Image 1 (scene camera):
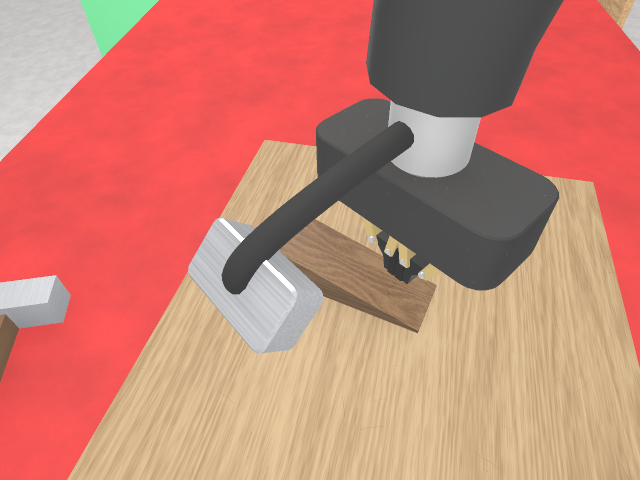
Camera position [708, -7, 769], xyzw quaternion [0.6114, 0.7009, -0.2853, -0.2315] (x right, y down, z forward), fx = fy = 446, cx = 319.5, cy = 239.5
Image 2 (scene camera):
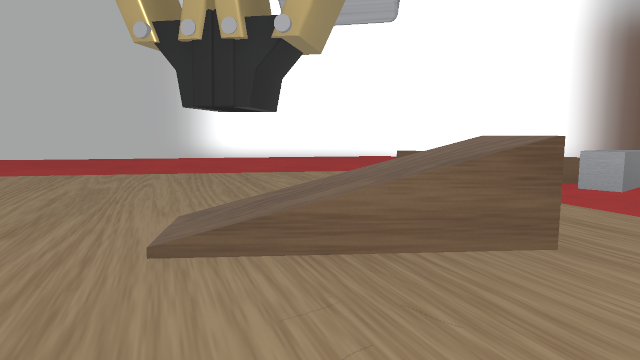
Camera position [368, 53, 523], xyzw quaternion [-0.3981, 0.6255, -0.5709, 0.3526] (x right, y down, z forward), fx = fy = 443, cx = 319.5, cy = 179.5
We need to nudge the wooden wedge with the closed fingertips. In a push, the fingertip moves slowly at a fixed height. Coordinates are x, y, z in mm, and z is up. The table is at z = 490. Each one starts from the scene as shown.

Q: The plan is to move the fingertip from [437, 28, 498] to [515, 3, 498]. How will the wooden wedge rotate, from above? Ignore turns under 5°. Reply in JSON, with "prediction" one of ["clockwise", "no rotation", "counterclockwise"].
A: {"prediction": "clockwise"}

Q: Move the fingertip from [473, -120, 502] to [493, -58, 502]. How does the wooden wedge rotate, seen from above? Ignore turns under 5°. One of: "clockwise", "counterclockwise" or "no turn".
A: counterclockwise

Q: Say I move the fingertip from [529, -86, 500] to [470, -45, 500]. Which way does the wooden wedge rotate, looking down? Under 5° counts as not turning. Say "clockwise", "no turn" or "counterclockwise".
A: clockwise
